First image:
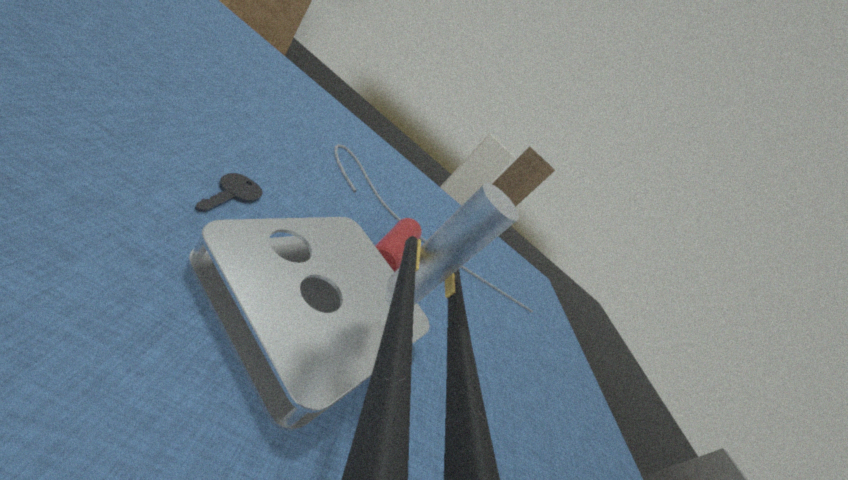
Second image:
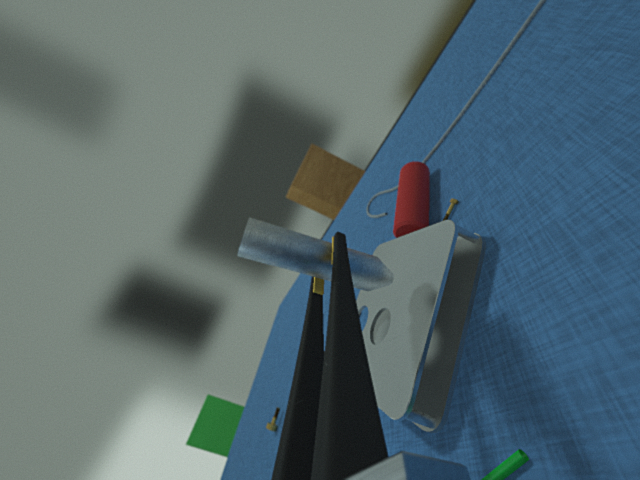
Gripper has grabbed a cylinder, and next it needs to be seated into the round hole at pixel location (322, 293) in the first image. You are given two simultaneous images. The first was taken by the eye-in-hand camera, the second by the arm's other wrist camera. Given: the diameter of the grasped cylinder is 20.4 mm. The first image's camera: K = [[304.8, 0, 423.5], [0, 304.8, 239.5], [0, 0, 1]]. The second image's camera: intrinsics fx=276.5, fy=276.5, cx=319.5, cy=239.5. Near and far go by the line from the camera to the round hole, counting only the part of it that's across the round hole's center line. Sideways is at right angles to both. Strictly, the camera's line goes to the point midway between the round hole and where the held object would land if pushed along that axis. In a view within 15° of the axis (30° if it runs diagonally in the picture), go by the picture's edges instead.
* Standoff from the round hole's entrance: 14 mm
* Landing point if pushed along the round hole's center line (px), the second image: (411, 288)
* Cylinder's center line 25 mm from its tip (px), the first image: (416, 278)
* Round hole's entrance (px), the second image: (379, 325)
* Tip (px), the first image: (391, 301)
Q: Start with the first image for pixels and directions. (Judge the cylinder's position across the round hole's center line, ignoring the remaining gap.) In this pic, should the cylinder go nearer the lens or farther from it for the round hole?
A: Nearer
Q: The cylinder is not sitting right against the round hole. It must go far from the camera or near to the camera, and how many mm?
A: Near to the camera, by 16 mm.
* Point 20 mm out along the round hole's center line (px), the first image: (342, 270)
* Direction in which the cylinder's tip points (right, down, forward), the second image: [0.93, 0.29, 0.24]
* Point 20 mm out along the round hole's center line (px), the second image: (352, 314)
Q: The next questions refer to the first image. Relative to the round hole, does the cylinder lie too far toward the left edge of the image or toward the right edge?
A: It lies too far toward the right edge.
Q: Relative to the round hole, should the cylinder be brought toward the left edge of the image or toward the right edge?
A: It should be brought toward the left edge.
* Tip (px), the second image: (390, 279)
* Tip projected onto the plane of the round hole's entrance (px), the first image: (376, 315)
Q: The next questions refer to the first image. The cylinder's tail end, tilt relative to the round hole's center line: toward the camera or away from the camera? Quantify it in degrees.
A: 9° toward
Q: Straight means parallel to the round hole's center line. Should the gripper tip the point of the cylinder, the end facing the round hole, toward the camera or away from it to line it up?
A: Toward the camera
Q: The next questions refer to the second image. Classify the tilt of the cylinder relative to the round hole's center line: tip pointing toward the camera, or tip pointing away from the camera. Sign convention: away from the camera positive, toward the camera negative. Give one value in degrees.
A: +4
